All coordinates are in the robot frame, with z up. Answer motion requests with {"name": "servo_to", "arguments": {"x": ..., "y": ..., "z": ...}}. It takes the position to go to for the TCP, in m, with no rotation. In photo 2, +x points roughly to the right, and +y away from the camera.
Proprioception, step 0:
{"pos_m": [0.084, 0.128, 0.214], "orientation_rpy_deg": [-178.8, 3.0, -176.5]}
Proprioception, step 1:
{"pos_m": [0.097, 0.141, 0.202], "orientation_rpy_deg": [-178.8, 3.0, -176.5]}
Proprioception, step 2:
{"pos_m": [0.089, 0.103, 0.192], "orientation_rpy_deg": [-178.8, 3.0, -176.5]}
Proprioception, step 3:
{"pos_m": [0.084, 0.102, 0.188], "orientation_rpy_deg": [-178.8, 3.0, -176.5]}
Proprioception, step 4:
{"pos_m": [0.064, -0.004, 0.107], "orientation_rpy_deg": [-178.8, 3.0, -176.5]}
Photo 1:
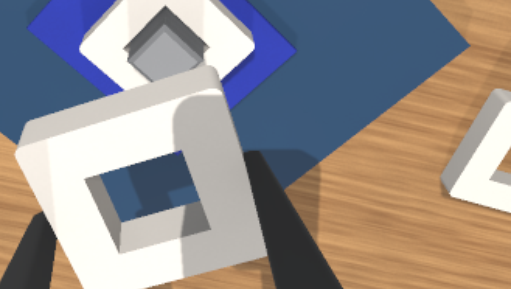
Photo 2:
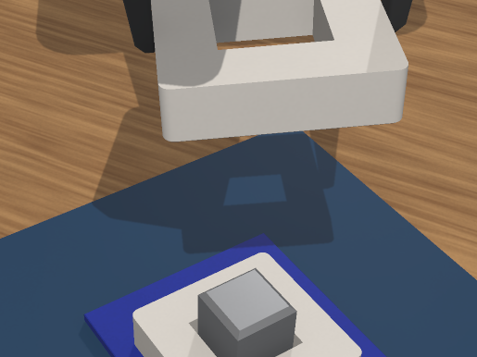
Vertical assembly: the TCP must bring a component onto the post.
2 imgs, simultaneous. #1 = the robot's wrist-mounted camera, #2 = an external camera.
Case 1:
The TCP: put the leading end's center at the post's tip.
{"name": "servo_to", "arguments": {"x": 0.063, "y": -0.002, "z": 0.040}}
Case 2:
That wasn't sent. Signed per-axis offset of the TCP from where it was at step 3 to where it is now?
[-0.020, -0.106, -0.081]
